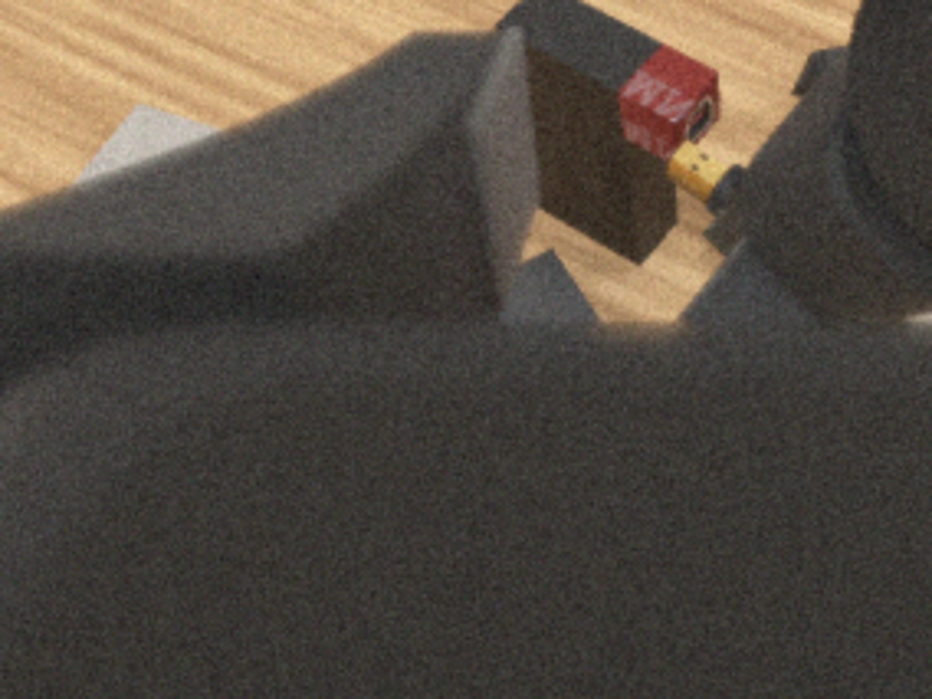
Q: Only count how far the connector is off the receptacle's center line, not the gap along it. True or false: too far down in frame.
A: True
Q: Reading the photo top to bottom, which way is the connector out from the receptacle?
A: Toward the bottom
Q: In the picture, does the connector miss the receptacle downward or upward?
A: It misses downward in the picture.
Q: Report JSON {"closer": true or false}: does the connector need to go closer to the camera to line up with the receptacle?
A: {"closer": false}
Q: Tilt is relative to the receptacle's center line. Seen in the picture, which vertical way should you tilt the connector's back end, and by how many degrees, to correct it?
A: Up, 5°
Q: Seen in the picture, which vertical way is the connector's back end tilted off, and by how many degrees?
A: Down, 5°
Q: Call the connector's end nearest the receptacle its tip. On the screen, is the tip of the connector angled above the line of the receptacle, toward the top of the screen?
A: Yes
